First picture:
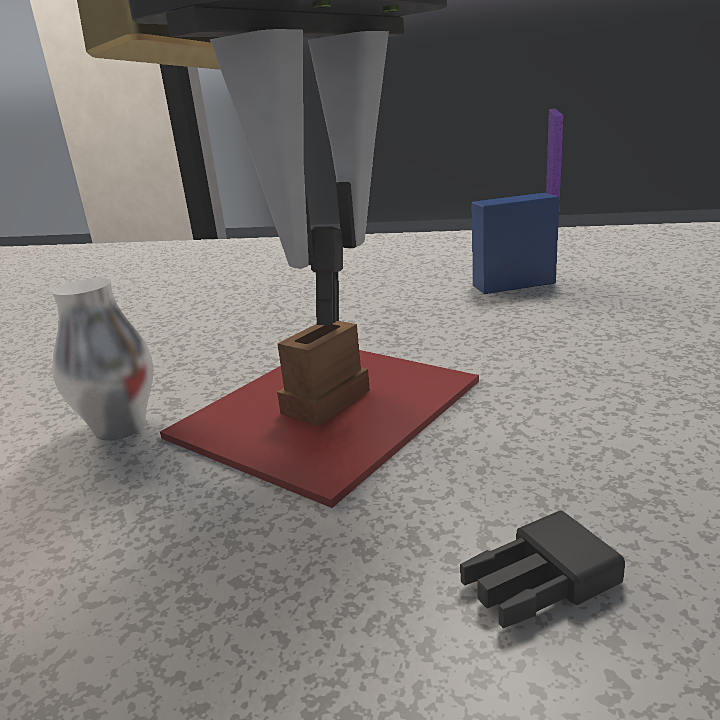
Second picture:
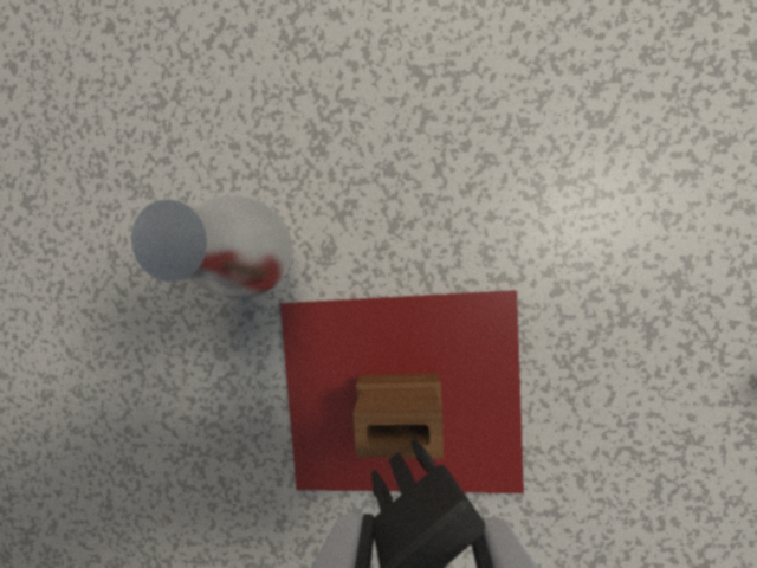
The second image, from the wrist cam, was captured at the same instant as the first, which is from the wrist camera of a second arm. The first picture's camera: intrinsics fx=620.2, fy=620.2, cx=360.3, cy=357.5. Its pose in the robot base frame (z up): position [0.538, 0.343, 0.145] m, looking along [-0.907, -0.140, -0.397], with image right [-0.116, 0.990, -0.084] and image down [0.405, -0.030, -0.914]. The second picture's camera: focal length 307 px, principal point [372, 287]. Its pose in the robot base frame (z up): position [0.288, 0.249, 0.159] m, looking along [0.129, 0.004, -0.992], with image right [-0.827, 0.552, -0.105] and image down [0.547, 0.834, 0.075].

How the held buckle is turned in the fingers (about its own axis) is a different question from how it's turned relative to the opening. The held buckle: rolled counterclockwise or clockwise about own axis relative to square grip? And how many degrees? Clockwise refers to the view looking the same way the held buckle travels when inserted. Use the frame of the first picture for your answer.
Counterclockwise, 32°
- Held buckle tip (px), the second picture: [398, 462]
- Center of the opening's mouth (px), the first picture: [318, 333]
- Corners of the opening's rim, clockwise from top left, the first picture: [292, 341], [327, 323], [342, 326], [307, 344]

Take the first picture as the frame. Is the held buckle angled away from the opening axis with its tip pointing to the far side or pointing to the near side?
Near side

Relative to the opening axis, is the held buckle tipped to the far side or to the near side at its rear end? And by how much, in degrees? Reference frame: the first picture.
Far side, 14°

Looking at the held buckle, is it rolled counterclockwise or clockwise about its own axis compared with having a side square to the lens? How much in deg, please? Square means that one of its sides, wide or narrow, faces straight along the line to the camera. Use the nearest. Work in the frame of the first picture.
Clockwise, 9°

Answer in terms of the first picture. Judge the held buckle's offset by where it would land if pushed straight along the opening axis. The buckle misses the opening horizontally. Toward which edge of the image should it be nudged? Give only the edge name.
left
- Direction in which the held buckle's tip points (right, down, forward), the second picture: [-0.14, 0.03, 0.99]
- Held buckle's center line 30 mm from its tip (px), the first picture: [327, 241]
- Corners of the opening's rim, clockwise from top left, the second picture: [366, 424], [429, 424], [430, 445], [367, 445]
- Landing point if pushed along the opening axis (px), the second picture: [398, 452]
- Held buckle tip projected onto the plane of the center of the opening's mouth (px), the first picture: [329, 336]
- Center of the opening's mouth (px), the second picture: [397, 435]
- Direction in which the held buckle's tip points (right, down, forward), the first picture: [0.00, 0.99, 0.15]
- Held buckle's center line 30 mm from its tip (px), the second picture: [428, 536]

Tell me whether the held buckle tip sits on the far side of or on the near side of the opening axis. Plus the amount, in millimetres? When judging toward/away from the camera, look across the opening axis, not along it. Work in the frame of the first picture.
Near side, 4.1 mm
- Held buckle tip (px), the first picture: [328, 322]
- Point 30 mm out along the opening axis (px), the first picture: [308, 256]

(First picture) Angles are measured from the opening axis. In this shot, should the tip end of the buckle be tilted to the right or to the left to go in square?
It should be tilted to the right.

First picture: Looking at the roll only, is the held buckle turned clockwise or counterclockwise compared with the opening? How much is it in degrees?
Counterclockwise, 31°
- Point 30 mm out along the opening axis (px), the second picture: [394, 506]
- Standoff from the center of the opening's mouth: 5.3 mm

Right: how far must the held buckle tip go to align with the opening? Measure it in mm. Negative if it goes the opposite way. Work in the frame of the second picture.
-0.4
